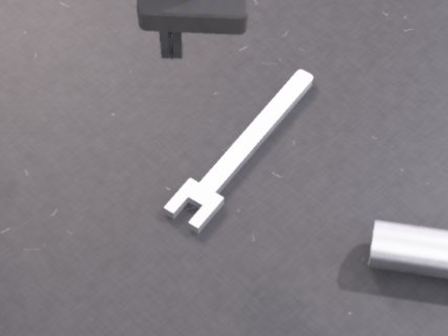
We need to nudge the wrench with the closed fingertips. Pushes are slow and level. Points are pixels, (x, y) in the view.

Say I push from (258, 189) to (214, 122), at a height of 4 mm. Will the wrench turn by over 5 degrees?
Yes.
